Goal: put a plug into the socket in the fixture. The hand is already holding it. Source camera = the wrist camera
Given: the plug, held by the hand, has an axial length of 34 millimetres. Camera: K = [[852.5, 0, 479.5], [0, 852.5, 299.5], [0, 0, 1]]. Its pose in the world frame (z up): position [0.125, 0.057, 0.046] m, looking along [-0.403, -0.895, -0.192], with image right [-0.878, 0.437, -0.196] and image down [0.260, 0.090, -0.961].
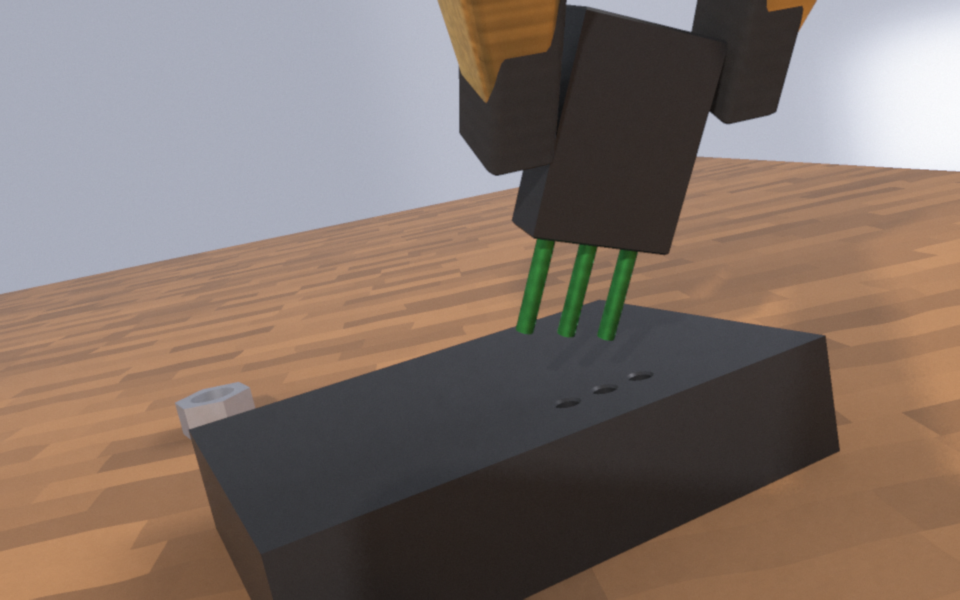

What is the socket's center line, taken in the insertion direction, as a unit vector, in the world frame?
[0.00, 0.00, -1.00]
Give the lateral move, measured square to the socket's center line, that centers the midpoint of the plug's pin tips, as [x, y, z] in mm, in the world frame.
[-3.6, 0.0, 0.0]
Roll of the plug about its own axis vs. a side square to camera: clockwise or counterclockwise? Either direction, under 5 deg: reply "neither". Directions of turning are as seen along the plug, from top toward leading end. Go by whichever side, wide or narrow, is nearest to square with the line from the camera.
counterclockwise
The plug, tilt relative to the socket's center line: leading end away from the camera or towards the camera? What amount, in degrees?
away, 5 deg
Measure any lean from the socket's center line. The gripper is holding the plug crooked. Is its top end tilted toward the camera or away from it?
toward
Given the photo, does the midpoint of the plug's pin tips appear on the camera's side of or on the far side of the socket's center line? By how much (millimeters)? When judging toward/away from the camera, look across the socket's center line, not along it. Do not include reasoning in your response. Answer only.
camera's side, 1.9 mm
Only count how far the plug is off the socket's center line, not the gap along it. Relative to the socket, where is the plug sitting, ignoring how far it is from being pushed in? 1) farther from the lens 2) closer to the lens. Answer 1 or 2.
2
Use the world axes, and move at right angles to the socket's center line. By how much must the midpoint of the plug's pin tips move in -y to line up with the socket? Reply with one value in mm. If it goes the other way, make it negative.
0.0
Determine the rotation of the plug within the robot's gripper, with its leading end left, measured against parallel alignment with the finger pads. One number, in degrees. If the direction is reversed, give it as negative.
20
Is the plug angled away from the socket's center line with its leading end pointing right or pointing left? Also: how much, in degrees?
left, 24 deg
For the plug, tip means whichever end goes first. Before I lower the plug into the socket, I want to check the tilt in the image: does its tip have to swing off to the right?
Yes
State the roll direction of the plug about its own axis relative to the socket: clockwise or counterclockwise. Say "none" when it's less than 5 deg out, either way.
clockwise
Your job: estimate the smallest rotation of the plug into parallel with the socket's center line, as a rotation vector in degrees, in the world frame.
[16, 18, 0]
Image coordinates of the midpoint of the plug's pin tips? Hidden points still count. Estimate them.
[565, 334]
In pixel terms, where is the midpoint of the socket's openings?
[604, 389]
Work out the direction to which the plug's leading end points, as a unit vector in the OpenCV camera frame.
[-0.21, 0.93, 0.29]
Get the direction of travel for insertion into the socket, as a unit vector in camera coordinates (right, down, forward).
[0.20, 0.96, 0.19]
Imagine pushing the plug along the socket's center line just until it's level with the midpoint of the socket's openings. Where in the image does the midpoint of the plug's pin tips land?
[577, 398]
